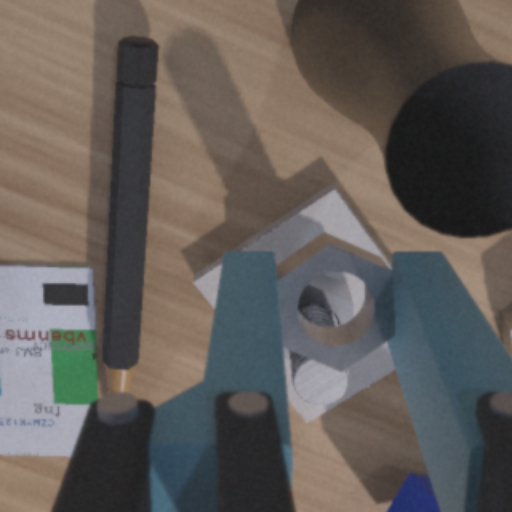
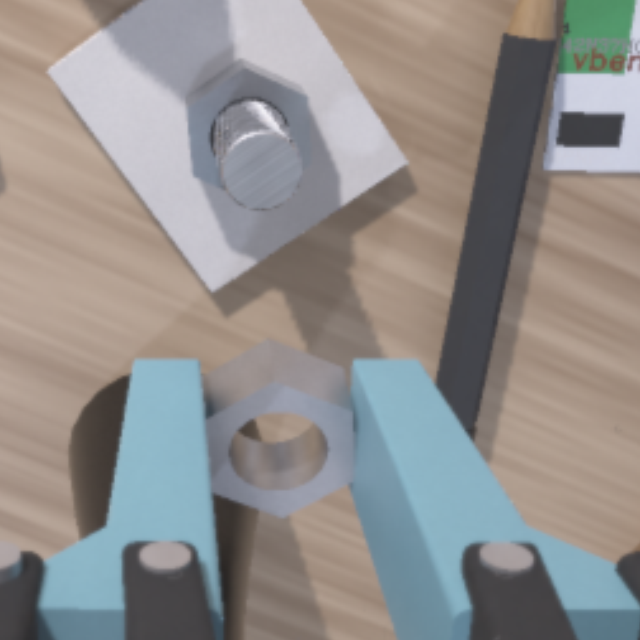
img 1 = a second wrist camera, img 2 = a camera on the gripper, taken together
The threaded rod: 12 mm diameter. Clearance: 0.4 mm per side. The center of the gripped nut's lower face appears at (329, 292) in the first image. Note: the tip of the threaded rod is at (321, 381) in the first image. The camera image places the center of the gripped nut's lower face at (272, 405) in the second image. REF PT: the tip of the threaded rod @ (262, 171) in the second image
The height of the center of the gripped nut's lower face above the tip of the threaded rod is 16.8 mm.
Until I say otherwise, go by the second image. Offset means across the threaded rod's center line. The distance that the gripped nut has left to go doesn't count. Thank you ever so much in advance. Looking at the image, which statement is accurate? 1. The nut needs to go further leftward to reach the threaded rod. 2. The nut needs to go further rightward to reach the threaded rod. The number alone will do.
2
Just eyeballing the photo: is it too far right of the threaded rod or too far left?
It's too far left.
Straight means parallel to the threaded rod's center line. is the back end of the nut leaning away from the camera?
yes
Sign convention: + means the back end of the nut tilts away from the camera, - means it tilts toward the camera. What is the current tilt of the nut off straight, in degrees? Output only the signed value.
+9.8
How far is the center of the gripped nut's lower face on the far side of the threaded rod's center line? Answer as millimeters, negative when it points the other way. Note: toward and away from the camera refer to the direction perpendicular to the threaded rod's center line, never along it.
27
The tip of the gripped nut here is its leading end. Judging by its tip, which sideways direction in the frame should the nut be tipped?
Left
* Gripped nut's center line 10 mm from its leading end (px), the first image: (335, 308)
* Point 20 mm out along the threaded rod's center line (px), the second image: (275, 210)
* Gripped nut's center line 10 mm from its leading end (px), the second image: (278, 451)
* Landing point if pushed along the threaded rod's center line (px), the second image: (261, 356)
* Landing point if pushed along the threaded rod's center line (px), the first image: (321, 254)
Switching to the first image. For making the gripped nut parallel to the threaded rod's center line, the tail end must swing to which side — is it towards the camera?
No
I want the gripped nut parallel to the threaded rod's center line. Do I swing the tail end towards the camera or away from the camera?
Away
